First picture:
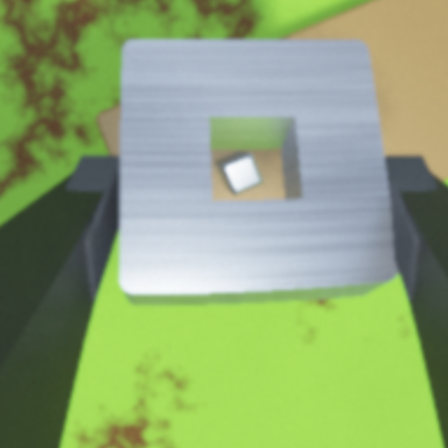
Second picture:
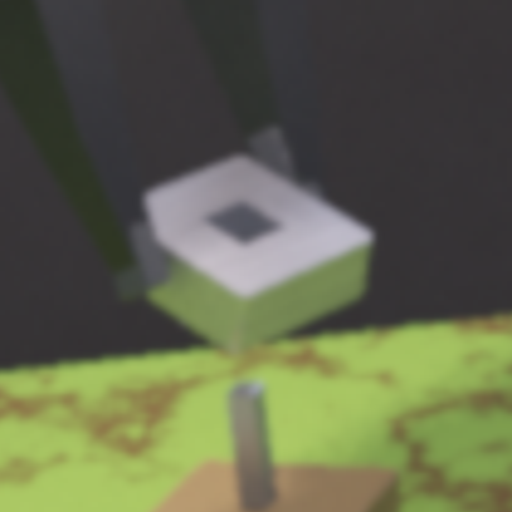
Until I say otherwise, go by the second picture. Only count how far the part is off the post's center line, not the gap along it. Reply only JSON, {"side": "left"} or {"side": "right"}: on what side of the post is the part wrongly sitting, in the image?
{"side": "right"}
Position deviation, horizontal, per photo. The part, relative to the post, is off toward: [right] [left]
Right
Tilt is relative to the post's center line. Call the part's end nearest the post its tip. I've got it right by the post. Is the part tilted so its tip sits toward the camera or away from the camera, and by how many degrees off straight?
Tip away from the camera, 16°
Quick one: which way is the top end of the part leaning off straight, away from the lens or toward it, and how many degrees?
Toward the lens, 16°
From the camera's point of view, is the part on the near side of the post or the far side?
The far side.
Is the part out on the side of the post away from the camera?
Yes
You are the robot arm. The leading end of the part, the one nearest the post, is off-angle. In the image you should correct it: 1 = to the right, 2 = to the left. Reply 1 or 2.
1
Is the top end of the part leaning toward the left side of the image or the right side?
Right side
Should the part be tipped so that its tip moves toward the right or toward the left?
Its tip should move toward the right.
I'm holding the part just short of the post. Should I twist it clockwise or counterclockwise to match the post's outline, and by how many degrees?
Counterclockwise, 22 degrees.
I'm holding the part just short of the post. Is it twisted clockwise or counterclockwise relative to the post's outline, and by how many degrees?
Clockwise, 22 degrees.
